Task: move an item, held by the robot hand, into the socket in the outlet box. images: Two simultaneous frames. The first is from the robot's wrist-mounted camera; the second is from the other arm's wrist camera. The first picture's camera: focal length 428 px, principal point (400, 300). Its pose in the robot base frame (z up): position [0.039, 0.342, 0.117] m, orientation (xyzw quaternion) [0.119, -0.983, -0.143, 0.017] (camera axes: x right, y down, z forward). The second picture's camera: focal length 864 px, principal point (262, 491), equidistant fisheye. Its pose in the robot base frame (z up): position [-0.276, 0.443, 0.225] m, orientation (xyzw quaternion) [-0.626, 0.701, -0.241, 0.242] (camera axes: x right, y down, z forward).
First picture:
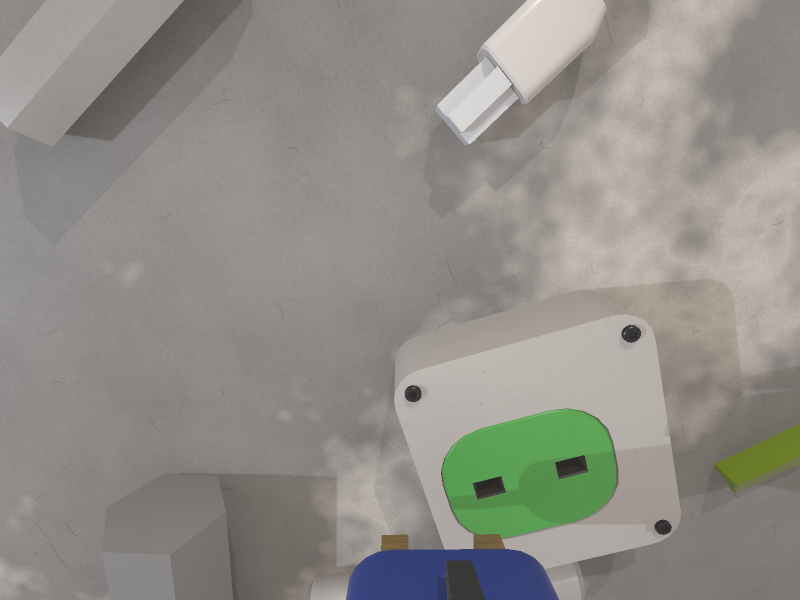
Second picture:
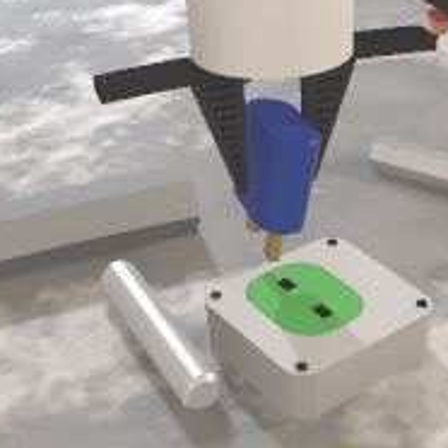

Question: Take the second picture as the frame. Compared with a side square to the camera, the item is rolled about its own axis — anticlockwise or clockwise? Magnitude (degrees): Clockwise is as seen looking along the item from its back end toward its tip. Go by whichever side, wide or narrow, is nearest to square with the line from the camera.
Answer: 25 degrees anticlockwise
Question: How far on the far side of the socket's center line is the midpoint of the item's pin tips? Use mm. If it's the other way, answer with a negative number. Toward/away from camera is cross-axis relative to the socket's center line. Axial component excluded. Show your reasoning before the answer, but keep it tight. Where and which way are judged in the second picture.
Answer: The second picture: tip at (261, 243), socket at (304, 297)
The first picture: tip at (440, 540), socket at (530, 477)
Let g be the gap along the axis, d the offset away from the second picture's camera, and s the offset to the right in the second picture
s ≈ -16.1 mm
In the second picture it looks 21.4 mm out along the axis: 0.8 g + 0.61 d + 0.02 s = 21.4
In the first picture it looks 6.3 mm out along the axis: 0.66 g - 0.52 d - 0.54 s = 6.3
Solving: g = 12.0 mm, d = 19.9 mm
Final answer: 19.9
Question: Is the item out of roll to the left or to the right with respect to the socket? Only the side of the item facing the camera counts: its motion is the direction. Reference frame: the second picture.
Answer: left
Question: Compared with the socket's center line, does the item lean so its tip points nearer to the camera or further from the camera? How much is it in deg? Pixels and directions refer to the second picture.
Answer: 3 degrees nearer
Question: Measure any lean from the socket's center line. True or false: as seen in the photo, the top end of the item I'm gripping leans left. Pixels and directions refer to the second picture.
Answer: False
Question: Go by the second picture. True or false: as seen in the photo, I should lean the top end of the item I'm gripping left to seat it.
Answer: True
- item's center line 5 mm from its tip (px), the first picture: (442, 555)
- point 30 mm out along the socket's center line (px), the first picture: (574, 582)
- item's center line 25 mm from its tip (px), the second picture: (271, 187)
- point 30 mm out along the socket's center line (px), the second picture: (303, 232)
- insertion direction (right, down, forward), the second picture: [0.04, 0.64, 0.77]
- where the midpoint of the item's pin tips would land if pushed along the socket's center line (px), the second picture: (262, 268)
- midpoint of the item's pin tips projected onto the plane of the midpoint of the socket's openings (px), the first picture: (436, 504)
